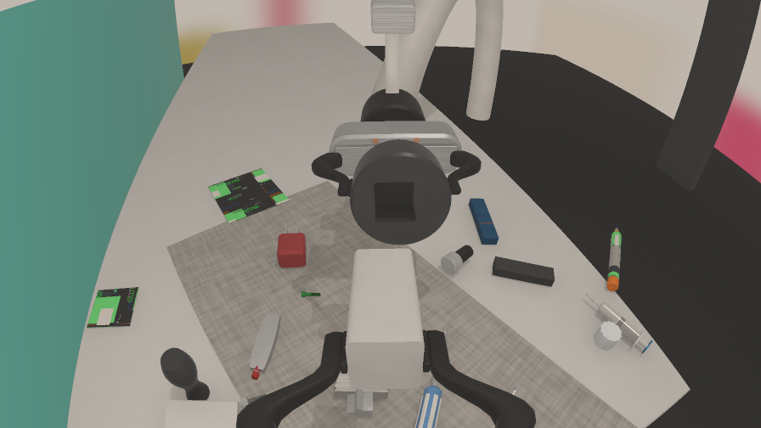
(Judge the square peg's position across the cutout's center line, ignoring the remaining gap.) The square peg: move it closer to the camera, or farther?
Closer

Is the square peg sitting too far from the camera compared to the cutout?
Yes

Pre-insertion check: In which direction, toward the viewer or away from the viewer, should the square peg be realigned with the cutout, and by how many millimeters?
Toward the viewer, 7.9 mm

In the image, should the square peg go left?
No
